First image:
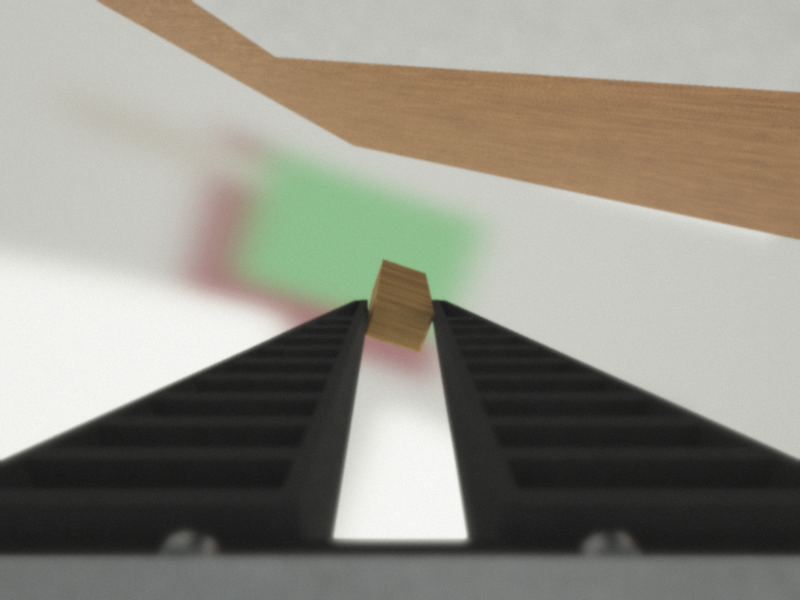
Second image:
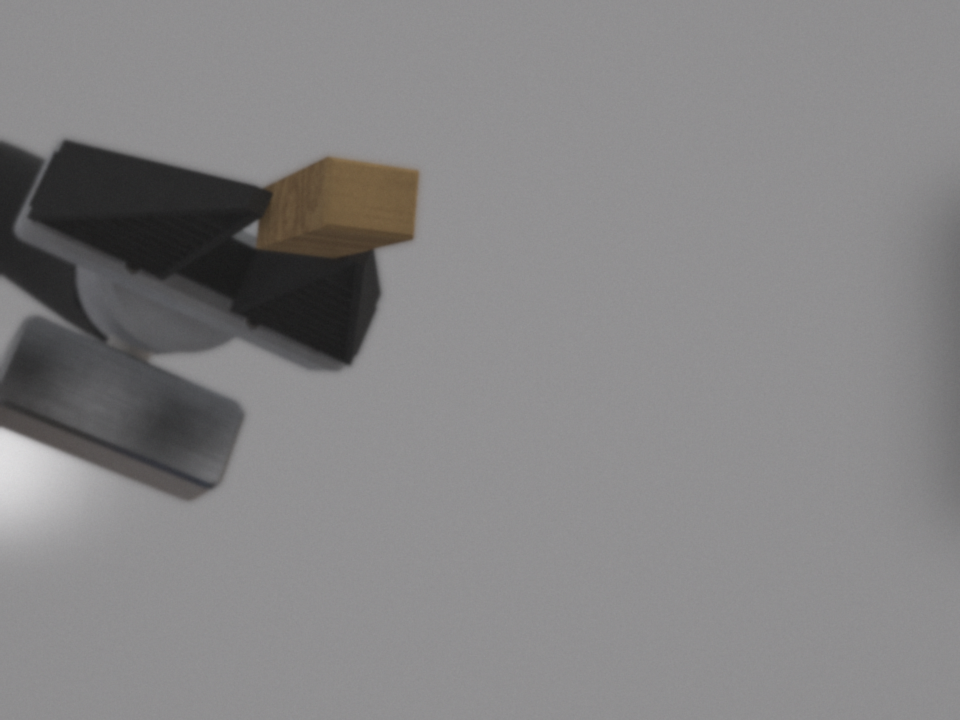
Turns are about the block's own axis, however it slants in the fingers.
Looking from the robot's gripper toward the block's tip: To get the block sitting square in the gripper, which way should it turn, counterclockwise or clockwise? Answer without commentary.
counterclockwise
